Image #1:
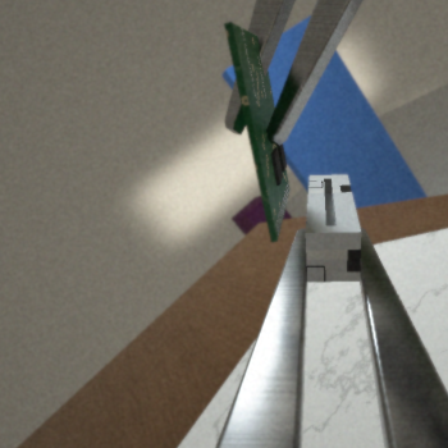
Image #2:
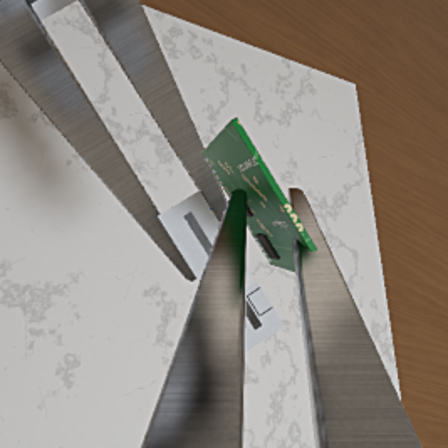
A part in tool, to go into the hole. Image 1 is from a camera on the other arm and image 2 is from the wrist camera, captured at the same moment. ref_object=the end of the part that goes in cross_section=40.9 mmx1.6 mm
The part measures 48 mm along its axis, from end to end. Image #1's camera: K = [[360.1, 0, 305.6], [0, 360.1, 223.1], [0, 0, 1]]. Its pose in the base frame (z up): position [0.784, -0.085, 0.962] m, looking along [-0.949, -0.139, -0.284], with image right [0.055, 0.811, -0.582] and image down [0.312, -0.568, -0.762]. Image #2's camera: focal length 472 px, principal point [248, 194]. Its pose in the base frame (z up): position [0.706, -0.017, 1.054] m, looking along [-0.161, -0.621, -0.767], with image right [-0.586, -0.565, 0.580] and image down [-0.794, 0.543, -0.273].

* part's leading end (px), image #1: [282, 212]
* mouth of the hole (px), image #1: [329, 198]
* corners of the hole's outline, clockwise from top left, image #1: [324, 178], [331, 178], [336, 225], [326, 226]
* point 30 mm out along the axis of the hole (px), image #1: [328, 104]
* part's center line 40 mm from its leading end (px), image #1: [254, 68]
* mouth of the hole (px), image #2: [223, 271]
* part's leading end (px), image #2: [238, 208]
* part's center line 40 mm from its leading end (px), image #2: [273, 202]
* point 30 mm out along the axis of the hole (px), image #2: [229, 286]
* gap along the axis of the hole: 1.5 mm
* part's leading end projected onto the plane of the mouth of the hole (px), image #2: [237, 208]
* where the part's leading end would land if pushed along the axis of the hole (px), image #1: [282, 216]
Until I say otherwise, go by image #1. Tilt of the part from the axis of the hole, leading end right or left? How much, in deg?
right, 7°
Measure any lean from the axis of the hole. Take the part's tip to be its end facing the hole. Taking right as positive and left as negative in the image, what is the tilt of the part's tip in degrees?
7°
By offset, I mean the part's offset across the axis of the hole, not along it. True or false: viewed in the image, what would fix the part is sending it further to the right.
True
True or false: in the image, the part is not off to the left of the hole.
False
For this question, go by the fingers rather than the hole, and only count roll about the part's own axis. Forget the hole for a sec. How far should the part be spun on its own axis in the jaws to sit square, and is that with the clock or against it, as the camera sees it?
32 degrees with the clock
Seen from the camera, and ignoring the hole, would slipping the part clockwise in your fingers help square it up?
Yes
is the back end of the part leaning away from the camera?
yes
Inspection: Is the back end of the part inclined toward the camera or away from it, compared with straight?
The back end is inclined 3° away from the camera.
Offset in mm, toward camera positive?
13.6 mm
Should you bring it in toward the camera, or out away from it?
Out away from it
